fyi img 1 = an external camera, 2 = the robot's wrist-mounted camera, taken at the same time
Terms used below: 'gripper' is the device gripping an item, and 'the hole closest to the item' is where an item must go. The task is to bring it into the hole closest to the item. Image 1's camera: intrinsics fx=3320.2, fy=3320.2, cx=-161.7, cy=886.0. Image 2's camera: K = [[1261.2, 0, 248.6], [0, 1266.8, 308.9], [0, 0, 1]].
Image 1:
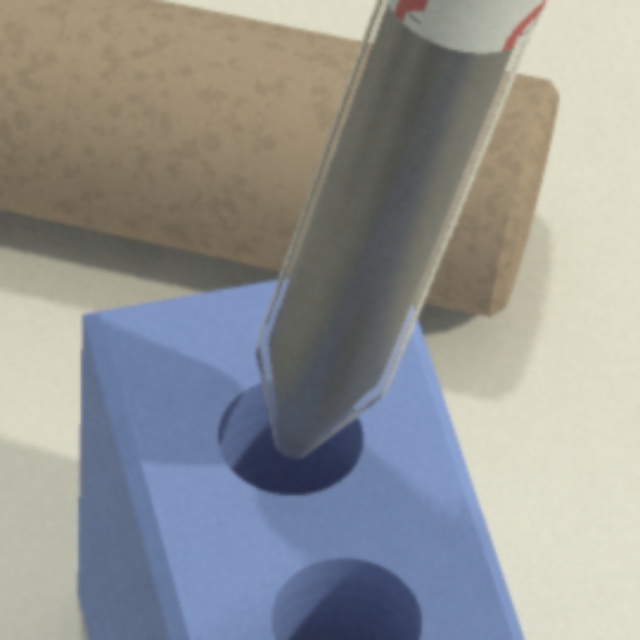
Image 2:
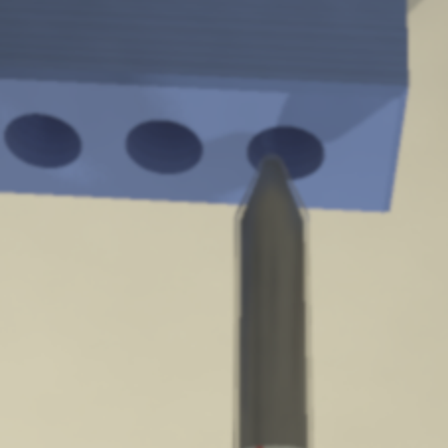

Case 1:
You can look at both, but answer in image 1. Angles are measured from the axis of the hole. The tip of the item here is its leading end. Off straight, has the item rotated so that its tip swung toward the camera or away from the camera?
Toward the camera
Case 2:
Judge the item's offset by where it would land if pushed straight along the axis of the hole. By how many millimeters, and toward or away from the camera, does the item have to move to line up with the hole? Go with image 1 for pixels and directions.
1.9 mm away from the camera.
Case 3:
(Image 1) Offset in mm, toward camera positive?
1.9 mm
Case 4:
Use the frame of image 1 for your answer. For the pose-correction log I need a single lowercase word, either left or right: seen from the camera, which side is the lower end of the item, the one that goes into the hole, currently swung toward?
left
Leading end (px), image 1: [291, 445]
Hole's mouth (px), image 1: [290, 436]
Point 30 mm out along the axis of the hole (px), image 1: [319, 164]
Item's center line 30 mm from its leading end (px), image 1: [405, 144]
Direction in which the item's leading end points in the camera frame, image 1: [-0.14, 0.56, 0.82]
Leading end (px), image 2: [271, 158]
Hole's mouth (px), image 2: [285, 153]
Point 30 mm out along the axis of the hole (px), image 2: [275, 332]
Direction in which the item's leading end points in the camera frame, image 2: [0.00, -0.91, 0.41]
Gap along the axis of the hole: 1.5 mm
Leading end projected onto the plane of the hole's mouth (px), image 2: [272, 150]
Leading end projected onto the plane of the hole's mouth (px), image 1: [290, 457]
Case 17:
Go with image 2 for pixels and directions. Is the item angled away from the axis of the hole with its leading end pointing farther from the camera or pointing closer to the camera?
Closer
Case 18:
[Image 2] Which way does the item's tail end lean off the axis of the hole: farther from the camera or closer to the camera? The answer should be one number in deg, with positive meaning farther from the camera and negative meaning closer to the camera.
12
